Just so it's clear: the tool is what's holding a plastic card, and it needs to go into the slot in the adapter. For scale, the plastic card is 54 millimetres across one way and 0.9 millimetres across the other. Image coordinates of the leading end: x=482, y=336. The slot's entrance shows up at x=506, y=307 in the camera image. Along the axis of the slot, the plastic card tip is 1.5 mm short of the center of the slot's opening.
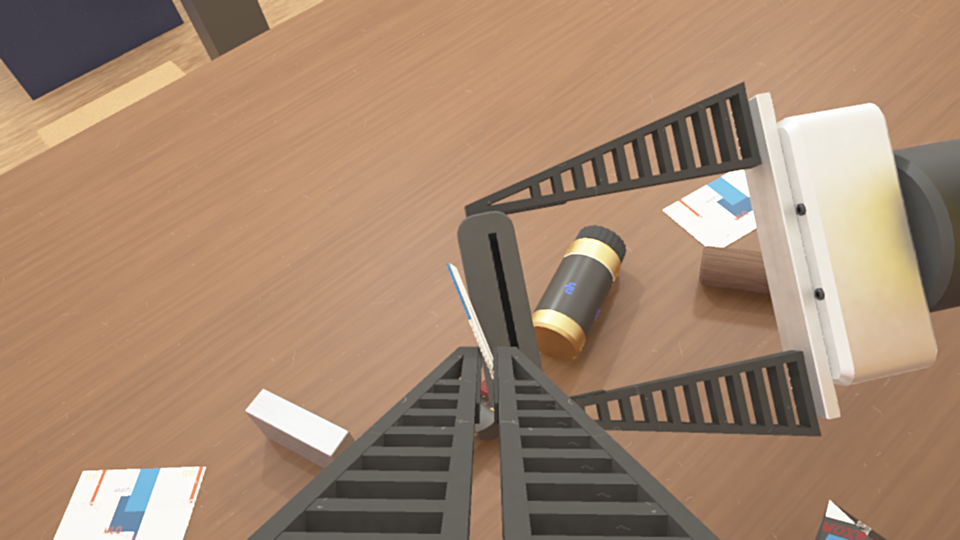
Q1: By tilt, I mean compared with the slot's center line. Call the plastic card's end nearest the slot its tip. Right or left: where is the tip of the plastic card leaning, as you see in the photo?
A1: left
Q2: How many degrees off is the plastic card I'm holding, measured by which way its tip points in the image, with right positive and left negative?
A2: -4°
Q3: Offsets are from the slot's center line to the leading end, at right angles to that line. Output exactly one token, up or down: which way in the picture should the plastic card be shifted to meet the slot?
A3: up
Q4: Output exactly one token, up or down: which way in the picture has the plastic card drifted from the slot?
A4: down
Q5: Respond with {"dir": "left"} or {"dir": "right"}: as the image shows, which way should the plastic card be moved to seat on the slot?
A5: {"dir": "right"}
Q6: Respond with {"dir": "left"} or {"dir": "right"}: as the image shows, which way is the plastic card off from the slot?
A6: {"dir": "left"}
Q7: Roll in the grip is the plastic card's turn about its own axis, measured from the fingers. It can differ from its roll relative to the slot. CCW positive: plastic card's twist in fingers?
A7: +23°
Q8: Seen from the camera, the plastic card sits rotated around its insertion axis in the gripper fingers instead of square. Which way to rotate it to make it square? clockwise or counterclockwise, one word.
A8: clockwise
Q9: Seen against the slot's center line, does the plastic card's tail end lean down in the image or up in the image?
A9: Down
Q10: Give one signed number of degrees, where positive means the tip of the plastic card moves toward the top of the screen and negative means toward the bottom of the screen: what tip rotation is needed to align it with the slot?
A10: -2
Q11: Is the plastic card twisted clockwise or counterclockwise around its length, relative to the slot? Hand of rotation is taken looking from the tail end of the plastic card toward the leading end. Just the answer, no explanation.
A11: Counterclockwise
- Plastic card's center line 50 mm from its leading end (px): x=485, y=350
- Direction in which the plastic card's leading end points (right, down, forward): [-0.01, 0.01, 1.00]
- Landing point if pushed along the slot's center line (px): x=483, y=336
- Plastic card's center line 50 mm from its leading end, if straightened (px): x=475, y=345
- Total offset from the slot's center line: 13.8 mm
